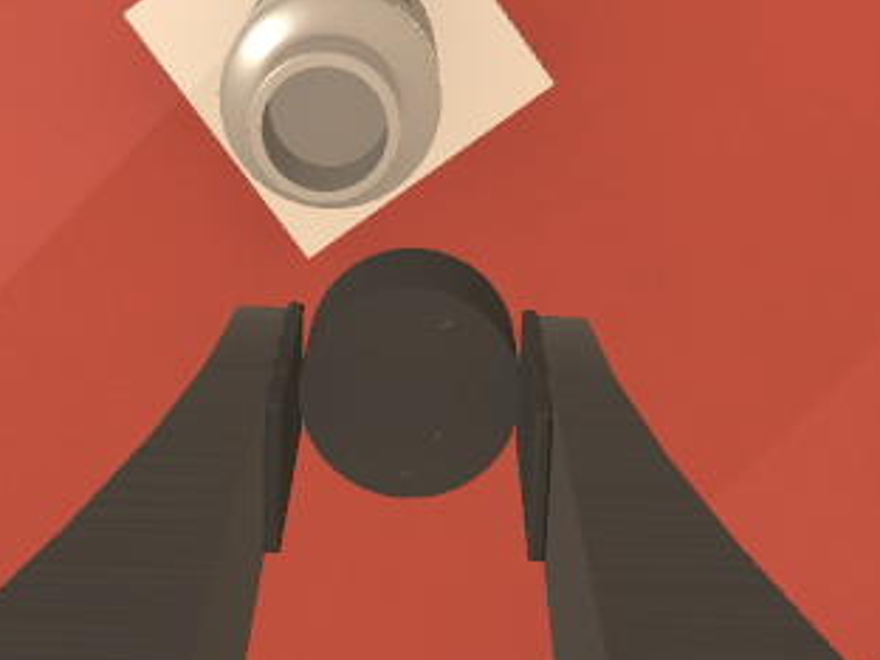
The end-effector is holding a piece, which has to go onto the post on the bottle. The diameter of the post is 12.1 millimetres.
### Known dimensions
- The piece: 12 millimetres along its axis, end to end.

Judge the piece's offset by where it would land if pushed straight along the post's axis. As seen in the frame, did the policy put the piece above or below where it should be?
Below
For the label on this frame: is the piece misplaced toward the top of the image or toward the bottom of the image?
Bottom
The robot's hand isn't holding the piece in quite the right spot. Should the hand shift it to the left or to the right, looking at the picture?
It should shift it to the left.
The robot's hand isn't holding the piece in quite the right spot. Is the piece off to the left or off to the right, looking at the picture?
It's off to the right.
